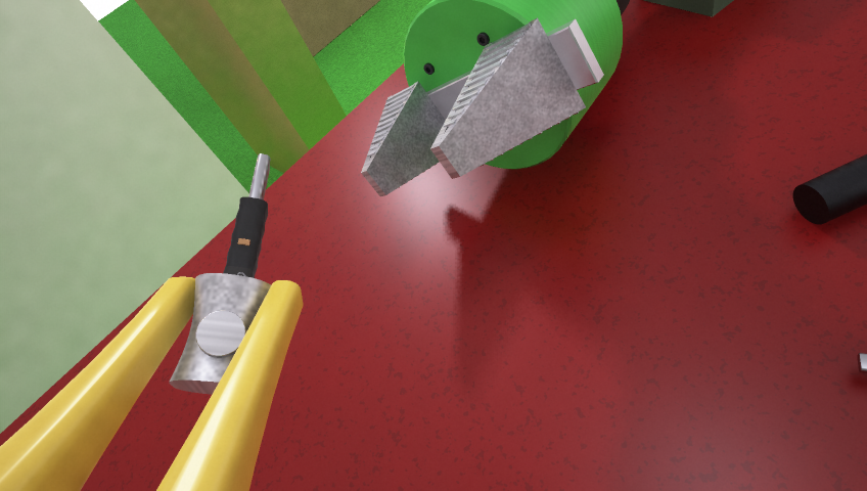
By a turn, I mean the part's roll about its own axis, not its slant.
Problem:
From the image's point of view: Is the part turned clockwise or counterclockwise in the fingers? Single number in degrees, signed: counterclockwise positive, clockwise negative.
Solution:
-17.3

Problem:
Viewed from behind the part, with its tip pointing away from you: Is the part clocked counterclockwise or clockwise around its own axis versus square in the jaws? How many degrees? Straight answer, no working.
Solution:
clockwise, 17.3°

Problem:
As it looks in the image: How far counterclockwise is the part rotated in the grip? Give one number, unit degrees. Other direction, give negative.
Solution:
-17.3
